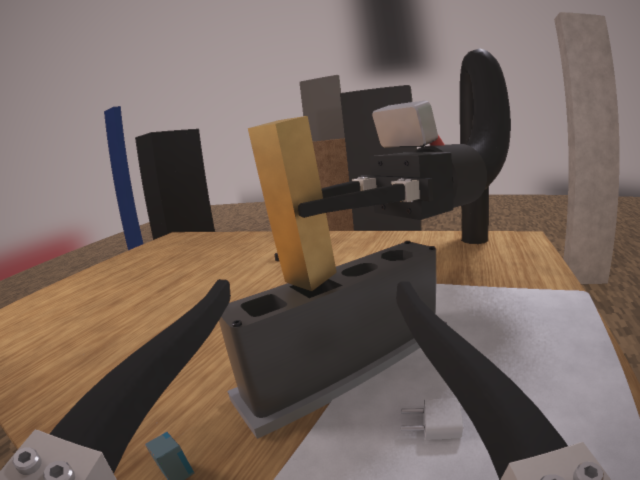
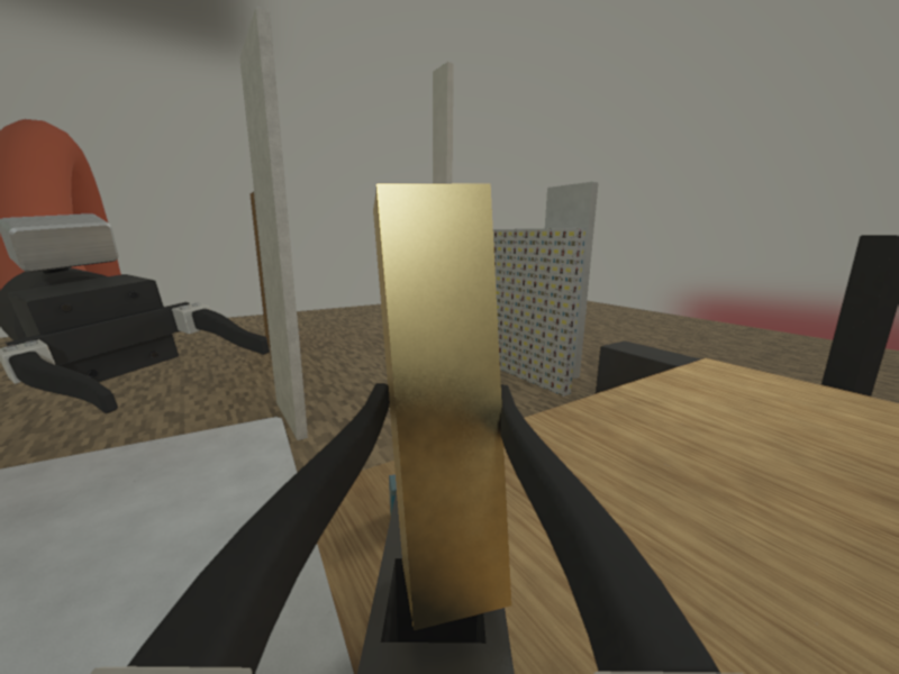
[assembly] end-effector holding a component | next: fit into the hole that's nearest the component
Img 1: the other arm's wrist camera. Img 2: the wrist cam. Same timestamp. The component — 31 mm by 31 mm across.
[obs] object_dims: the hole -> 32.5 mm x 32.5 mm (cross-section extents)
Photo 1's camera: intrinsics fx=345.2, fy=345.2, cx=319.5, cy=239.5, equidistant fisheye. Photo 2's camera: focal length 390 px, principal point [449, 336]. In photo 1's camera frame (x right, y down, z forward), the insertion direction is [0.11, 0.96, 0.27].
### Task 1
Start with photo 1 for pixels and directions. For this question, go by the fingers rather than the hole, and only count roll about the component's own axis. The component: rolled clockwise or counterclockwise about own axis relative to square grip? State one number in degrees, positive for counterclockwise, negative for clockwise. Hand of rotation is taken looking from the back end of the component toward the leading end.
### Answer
13.2
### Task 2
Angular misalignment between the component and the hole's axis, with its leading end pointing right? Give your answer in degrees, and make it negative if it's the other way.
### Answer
4.5
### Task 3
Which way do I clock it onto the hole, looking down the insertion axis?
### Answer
Clockwise
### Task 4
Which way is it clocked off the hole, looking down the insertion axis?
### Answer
Counterclockwise
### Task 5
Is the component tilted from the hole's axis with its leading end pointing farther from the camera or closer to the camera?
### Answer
farther
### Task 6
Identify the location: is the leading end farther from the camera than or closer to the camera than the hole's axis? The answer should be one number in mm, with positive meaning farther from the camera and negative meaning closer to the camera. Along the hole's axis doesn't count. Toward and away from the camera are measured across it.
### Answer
5.1
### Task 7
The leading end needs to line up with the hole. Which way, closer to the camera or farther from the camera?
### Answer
closer
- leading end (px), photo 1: [310, 277]
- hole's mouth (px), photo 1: [315, 286]
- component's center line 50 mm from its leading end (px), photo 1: [298, 221]
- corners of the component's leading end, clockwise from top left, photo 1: [285, 282], [309, 265], [336, 272], [311, 291]
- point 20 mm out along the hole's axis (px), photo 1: [312, 263]
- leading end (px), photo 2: [452, 581]
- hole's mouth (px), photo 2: [435, 595]
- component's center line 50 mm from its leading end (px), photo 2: [442, 442]
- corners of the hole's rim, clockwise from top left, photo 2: [395, 558], [478, 558], [486, 643], [380, 642]
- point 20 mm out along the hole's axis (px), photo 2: [435, 547]
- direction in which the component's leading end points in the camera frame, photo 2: [0.06, 0.99, 0.12]
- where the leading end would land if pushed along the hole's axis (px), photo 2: [452, 596]
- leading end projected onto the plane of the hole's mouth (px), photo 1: [311, 284]
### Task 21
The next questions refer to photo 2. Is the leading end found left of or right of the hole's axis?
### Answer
right
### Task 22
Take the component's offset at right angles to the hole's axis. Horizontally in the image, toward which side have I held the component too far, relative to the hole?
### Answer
The right.
